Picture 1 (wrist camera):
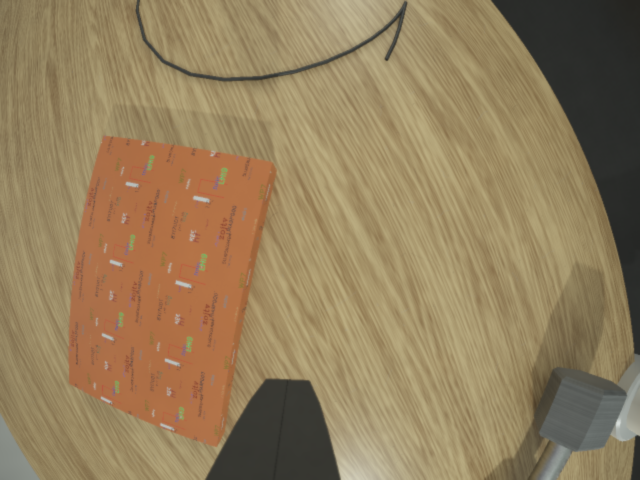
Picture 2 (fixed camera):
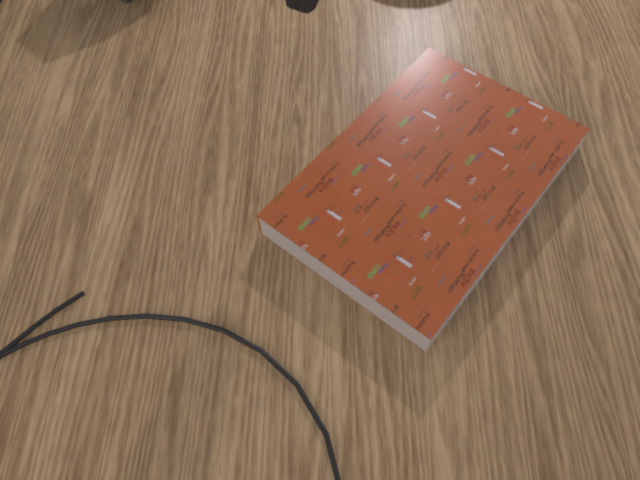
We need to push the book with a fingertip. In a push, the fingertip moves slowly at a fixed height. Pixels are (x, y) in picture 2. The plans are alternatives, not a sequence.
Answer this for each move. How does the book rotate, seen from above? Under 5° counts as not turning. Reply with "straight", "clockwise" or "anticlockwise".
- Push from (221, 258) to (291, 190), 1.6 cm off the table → clockwise
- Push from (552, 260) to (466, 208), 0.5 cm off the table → straight
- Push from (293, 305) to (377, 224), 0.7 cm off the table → straight
